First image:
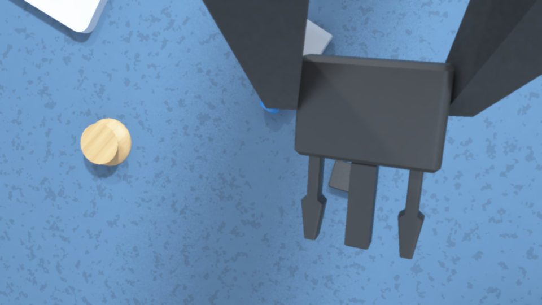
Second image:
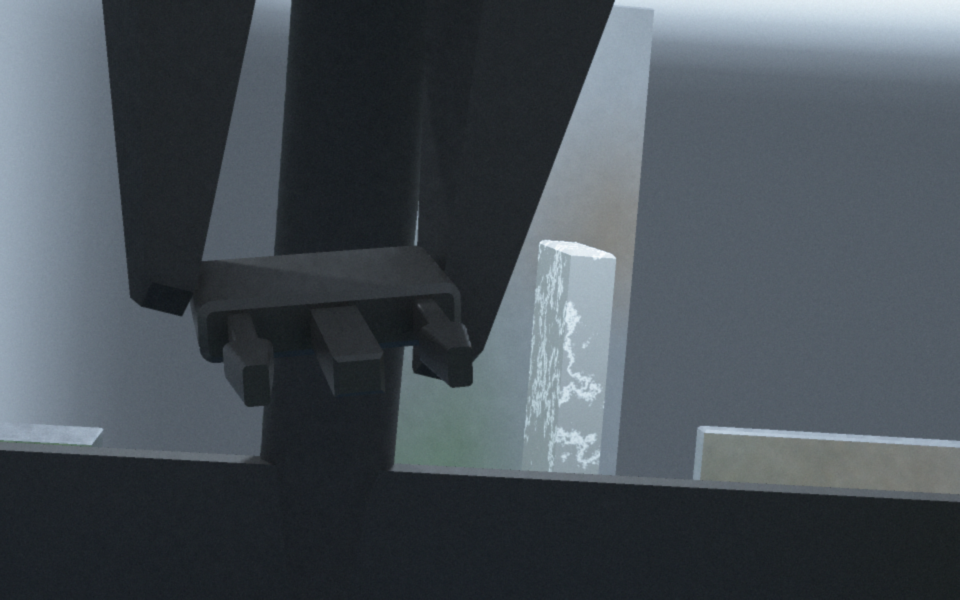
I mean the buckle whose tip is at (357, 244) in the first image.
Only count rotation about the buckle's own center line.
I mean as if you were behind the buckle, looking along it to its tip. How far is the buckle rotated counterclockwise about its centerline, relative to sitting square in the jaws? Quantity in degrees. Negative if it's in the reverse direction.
-19.3
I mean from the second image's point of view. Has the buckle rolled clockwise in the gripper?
No
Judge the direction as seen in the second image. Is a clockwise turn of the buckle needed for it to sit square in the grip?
Yes
